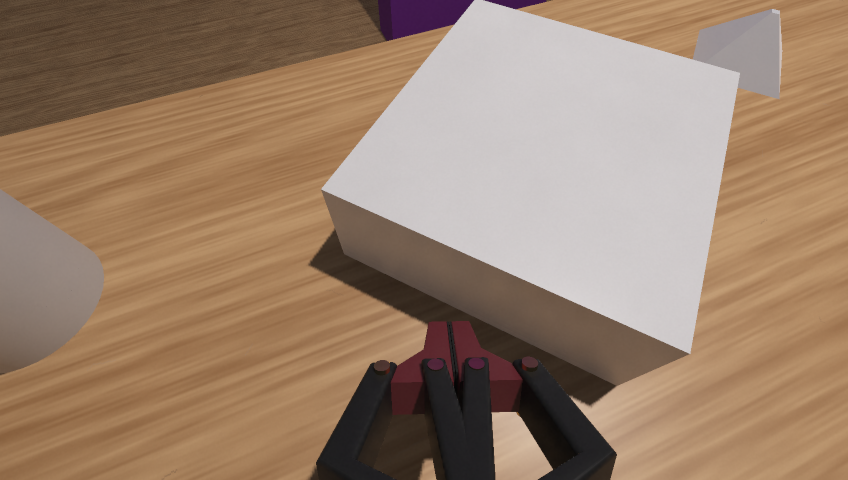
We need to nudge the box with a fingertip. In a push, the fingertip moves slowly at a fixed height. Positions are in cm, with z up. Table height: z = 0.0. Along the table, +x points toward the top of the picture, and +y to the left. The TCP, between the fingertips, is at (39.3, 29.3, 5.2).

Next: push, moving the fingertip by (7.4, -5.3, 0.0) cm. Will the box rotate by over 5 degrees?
Yes

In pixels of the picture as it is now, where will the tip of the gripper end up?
(564, 169)

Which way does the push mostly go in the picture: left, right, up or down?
up

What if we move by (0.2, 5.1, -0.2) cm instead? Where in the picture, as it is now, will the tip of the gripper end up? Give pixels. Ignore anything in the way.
(303, 332)

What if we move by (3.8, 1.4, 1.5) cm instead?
(409, 219)

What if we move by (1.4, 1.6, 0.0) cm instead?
(403, 297)

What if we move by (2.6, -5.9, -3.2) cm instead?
(575, 299)
